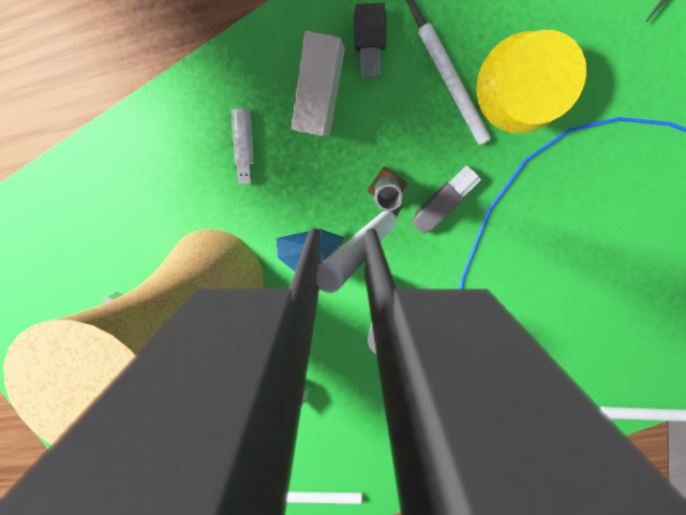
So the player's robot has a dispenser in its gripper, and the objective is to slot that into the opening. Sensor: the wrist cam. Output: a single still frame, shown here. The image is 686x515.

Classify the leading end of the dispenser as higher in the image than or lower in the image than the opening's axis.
lower
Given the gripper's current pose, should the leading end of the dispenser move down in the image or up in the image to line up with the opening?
up
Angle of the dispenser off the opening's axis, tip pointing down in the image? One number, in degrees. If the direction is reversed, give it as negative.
0
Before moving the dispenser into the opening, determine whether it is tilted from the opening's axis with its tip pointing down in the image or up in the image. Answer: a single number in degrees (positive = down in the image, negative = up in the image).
0
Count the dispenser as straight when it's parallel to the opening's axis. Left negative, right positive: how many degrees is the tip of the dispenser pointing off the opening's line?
12°
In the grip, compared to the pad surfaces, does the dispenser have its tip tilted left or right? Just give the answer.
right
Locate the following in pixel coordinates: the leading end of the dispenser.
[402, 205]
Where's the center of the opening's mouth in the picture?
[388, 197]
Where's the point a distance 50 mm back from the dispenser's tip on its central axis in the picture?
[380, 227]
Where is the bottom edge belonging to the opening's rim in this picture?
[388, 209]
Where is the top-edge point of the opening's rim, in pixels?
[388, 186]
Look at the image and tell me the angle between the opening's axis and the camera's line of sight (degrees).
8°
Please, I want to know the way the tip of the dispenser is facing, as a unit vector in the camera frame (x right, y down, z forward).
[0.30, -0.28, 0.91]
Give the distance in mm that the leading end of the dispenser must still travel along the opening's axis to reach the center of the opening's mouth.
Can't tell exactly when looking along the axis: roughly 0 to 13 mm. A side view would help.
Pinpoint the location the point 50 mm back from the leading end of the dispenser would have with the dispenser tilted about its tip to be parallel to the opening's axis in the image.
[409, 227]
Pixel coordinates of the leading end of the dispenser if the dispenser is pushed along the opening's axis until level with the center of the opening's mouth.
[401, 203]
